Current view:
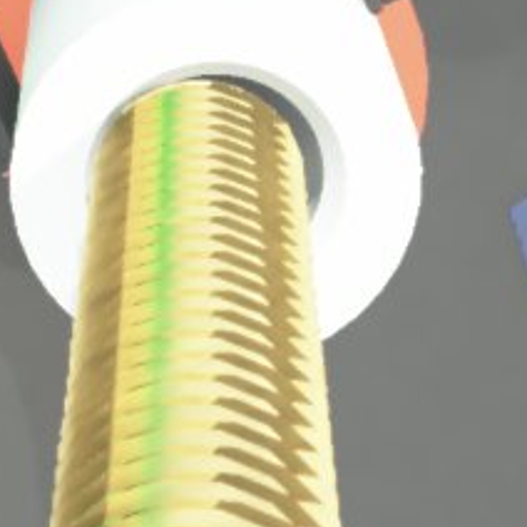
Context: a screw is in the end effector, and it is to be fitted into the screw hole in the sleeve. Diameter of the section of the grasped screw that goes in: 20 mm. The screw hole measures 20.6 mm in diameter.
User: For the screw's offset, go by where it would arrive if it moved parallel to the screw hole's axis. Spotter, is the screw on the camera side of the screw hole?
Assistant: Yes

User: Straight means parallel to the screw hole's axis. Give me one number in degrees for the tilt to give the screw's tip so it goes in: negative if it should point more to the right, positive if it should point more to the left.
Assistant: +2°

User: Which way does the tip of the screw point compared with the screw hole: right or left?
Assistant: Right

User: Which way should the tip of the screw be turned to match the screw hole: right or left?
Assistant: Left

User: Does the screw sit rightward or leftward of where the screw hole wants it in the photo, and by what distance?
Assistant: Leftward, 1.5 mm
